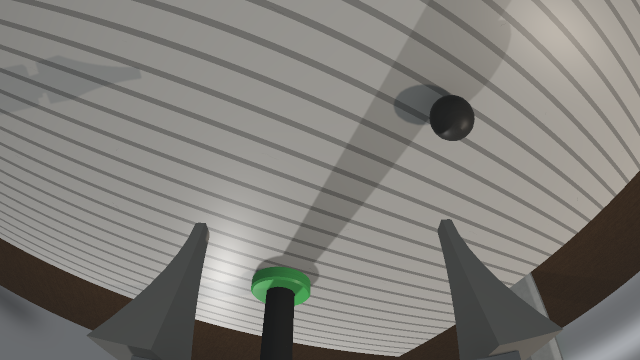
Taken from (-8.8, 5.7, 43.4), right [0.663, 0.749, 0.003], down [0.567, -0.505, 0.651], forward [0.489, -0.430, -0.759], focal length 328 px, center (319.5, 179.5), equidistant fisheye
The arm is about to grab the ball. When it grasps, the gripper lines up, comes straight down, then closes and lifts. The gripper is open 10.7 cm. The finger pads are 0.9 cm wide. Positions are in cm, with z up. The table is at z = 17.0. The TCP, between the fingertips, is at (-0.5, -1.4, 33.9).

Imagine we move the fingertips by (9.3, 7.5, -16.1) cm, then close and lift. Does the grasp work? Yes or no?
Yes

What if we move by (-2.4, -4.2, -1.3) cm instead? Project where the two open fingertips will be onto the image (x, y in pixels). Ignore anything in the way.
(139, 218) and (335, 219)

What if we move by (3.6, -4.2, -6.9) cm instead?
(237, 206) and (385, 204)

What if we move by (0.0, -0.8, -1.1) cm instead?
(204, 217) and (420, 215)

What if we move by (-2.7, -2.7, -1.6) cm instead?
(148, 198) and (356, 197)
